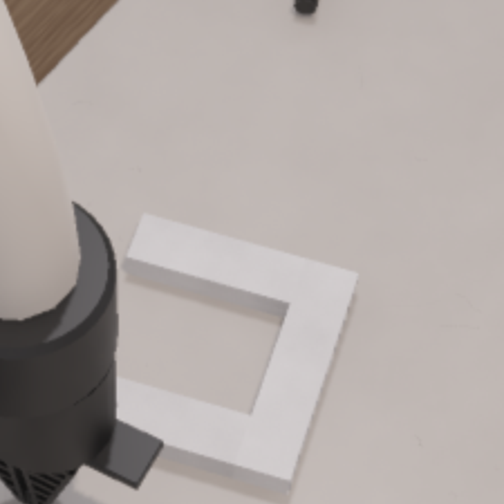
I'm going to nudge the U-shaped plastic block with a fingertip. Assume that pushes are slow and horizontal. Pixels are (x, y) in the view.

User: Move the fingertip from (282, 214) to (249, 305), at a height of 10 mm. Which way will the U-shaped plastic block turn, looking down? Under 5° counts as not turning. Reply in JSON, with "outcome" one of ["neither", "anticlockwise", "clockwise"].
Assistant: {"outcome": "neither"}
